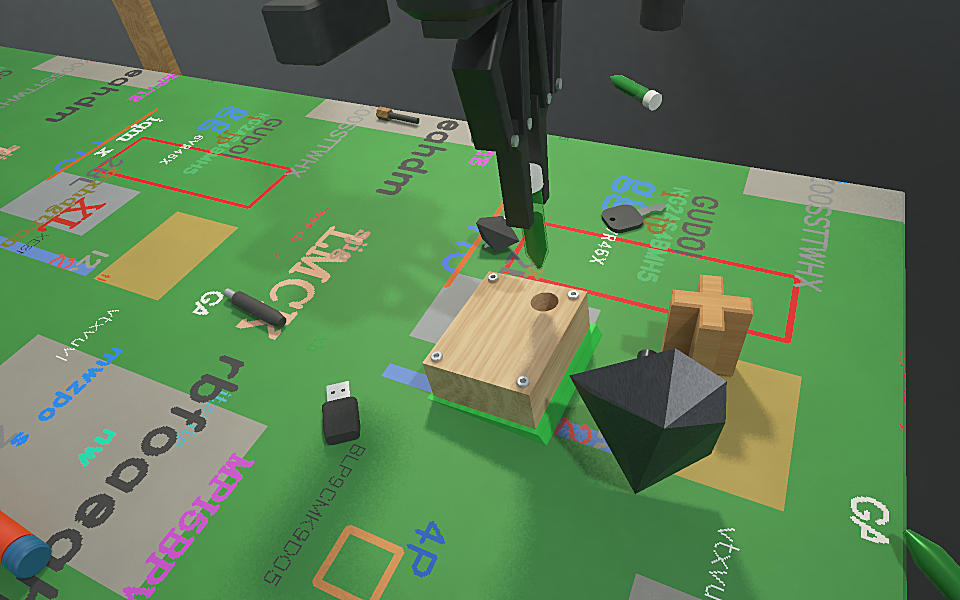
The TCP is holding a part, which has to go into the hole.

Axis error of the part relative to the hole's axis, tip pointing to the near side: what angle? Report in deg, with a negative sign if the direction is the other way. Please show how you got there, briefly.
If it were straight, the part would be seen about 51° from end-on
It's seen about 51° from end-on
Its back end leans 51 - 51 = 0°
Answer: 0
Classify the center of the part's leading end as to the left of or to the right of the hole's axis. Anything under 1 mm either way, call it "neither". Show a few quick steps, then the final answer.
Tip at [539, 268], hole at [544, 301]
Gap along the axis ≈ 19.5 mm
Pushed straight in, it lands at [543, 296]
Its miss has a component of 0.5 px left
Scale that way ≈ 1.91 px/mm
Offset = 0.5 / 1.91 = 0.3 mm
Answer: neither
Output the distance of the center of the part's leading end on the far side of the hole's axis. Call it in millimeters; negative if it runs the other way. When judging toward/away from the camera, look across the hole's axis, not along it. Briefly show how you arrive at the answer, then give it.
Tip at [539, 268], hole at [544, 301]
Gap along the axis ≈ 19.5 mm
Pushed straight in, it lands at [543, 296]
Its miss has a component of 5.6 px to the far side
Scale that way ≈ 1.28 px/mm
Offset = 5.6 / 1.28 = 4.4 mm
Answer: 4.4
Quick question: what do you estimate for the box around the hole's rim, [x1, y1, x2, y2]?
[530, 292, 558, 311]
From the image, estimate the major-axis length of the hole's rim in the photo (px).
28 px
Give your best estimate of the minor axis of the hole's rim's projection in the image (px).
19 px
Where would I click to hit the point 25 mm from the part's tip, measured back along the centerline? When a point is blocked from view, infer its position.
[533, 228]
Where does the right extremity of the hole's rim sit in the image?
[558, 299]
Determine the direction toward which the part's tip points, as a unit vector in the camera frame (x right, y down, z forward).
[0.17, 0.73, 0.66]
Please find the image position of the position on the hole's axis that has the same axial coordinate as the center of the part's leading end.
[540, 273]
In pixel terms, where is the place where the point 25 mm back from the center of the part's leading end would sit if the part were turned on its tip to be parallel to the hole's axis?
[533, 228]
